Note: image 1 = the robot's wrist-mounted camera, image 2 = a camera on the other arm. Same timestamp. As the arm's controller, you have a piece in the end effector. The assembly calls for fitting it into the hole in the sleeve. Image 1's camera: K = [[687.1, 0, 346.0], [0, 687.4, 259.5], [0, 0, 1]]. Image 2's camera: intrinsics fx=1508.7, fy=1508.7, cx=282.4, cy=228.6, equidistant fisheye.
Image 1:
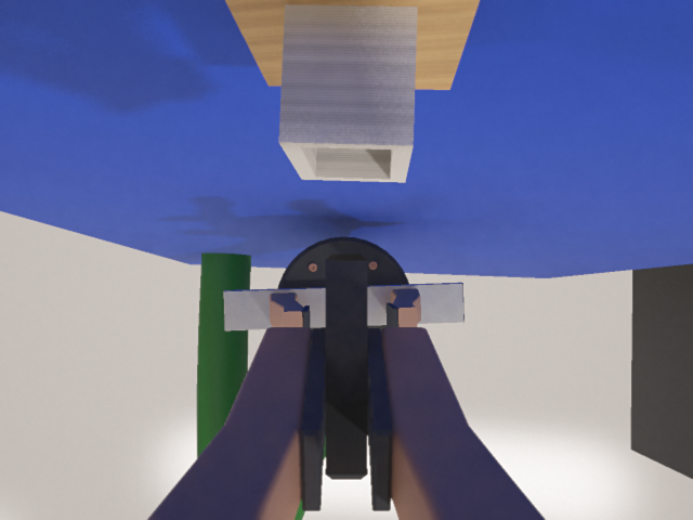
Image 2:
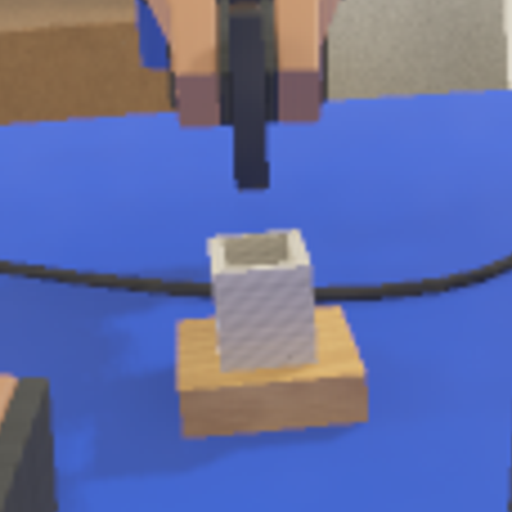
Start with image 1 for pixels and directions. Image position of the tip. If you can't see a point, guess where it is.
(346, 257)

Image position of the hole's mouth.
(349, 164)

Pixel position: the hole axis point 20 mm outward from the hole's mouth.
(345, 290)

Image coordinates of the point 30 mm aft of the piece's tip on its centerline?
(346, 441)

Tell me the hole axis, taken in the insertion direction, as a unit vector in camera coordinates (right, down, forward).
[0.04, -1.00, 0.06]

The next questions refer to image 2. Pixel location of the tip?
(252, 183)

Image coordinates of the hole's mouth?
(257, 250)

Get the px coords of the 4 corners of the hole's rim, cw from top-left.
(222, 239), (286, 233), (295, 262), (226, 268)

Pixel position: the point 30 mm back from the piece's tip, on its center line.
(245, 28)

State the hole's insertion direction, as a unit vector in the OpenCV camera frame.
[0.07, 0.97, 0.24]

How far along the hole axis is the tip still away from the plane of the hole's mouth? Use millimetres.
14 mm

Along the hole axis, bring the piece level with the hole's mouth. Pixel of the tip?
(257, 256)

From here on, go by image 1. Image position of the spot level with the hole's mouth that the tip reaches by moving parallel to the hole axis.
(349, 170)

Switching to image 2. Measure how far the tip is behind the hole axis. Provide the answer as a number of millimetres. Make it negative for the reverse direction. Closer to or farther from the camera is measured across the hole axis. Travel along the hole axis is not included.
-4

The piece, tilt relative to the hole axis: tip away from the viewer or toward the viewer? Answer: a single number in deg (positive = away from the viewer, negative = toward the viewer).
0

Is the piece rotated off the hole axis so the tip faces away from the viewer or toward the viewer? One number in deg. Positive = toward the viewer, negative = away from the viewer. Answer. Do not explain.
0

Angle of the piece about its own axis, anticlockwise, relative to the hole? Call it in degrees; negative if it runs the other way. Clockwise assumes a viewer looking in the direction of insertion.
-3

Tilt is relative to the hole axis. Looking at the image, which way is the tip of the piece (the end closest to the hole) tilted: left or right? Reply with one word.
left
